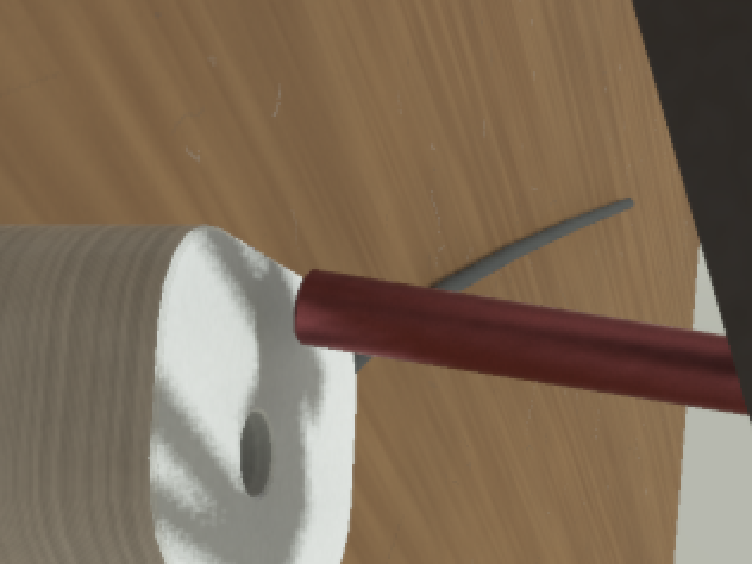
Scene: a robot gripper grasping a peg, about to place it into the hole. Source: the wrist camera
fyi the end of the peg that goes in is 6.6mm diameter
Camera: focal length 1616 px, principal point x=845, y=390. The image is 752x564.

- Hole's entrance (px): x=258, y=454
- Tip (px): x=304, y=306
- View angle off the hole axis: 69°
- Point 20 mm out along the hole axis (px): x=495, y=454
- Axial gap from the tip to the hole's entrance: 3.0 mm
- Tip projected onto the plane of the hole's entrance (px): x=270, y=306
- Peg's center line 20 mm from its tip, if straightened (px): x=537, y=305

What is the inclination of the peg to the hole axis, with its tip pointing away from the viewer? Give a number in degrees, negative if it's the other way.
-4

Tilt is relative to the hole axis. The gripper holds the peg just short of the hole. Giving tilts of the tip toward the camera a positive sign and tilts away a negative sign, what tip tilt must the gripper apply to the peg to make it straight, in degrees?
-4°

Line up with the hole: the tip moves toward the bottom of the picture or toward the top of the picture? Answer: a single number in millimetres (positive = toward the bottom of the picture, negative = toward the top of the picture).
+12.5

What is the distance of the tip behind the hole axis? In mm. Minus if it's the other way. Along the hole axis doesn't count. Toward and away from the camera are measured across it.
+2.7

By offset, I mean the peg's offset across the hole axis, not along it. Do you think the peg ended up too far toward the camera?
No
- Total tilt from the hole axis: 10°
